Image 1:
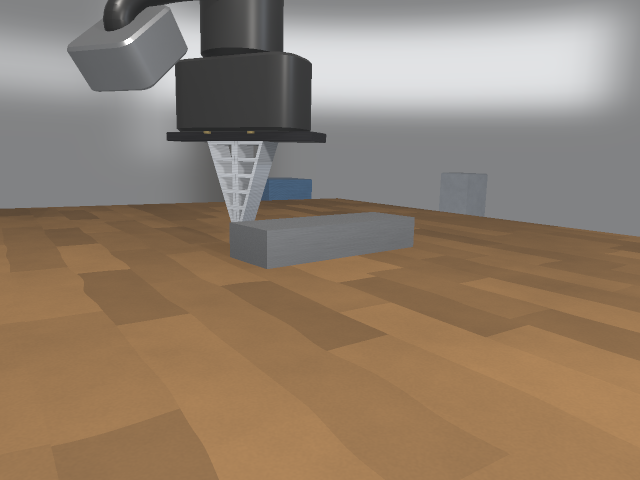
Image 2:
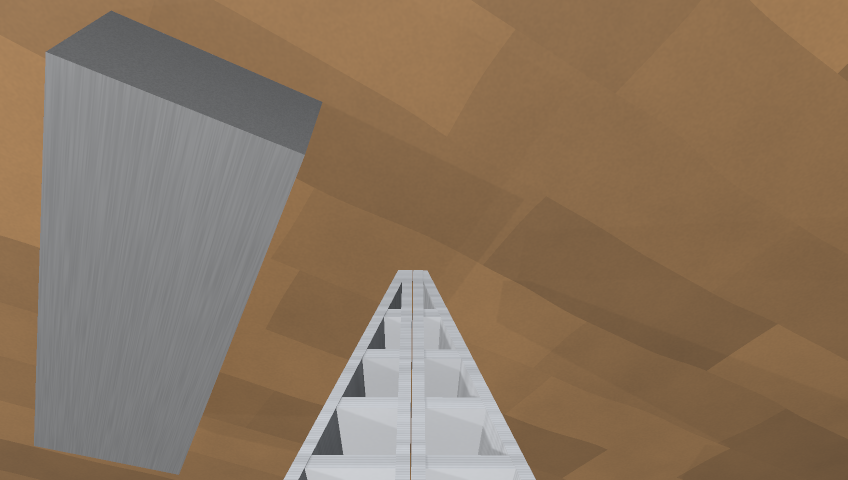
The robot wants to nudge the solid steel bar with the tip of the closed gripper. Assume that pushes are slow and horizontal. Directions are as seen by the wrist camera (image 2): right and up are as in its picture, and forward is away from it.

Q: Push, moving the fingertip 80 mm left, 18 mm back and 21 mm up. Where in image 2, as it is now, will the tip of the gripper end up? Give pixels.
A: (12, 199)

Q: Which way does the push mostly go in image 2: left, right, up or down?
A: left

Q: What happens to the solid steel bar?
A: It slides, and turns counterclockwise by about 45° (seen from above).
